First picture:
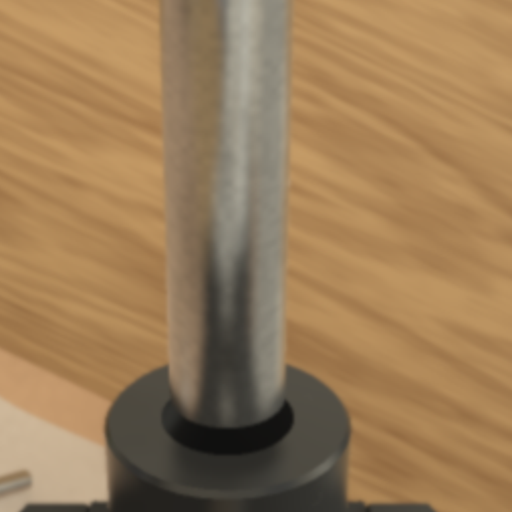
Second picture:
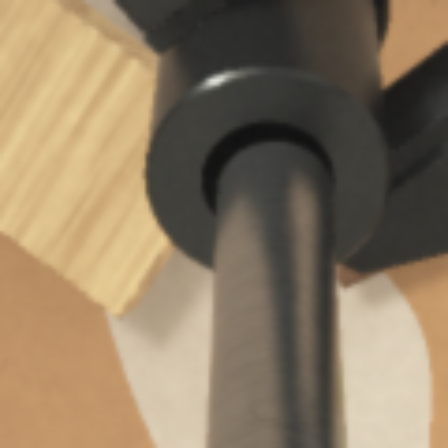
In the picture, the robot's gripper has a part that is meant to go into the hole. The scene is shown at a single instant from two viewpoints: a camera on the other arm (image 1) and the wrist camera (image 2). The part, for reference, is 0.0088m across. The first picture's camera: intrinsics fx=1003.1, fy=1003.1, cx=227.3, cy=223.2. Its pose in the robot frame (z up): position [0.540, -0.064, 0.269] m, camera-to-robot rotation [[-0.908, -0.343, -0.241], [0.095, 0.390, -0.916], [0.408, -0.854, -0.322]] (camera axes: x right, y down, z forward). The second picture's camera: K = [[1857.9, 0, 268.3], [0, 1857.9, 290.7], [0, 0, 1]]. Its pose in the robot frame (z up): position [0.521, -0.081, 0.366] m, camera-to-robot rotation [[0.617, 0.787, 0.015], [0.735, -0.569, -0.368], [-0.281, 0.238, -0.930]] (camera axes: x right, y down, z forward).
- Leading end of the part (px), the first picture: (227, 394)
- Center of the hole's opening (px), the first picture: (227, 415)
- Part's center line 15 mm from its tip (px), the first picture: (226, 212)
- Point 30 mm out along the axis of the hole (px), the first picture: (227, 31)
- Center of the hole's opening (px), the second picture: (268, 181)
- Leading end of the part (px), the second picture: (275, 192)
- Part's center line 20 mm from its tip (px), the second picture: (276, 339)
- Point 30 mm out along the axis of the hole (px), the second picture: (266, 411)
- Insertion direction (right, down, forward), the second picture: [0.00, -0.54, 0.84]
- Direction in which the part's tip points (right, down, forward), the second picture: [0.00, -0.54, 0.84]
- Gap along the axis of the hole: 2.4 mm
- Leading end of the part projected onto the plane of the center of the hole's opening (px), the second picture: (275, 177)
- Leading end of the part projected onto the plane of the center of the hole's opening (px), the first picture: (227, 420)
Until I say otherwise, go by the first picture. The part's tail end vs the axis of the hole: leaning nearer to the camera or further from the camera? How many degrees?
0°
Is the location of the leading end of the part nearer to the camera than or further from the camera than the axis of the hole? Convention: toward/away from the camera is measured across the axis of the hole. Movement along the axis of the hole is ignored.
Nearer
